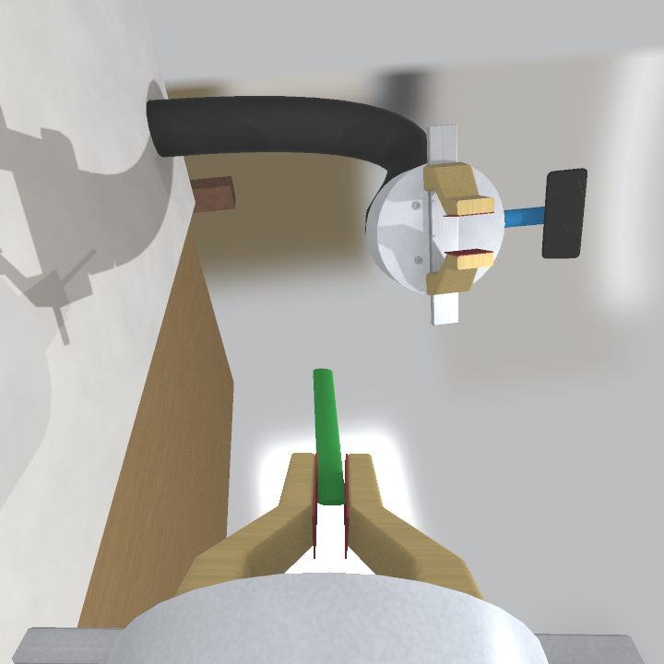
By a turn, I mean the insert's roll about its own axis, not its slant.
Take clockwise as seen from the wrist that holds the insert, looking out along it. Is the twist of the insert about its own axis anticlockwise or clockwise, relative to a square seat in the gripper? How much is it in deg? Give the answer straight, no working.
5° clockwise
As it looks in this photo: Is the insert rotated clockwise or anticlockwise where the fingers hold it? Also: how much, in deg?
5° clockwise
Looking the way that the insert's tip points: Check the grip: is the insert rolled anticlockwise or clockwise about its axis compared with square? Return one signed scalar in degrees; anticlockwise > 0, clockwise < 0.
-5
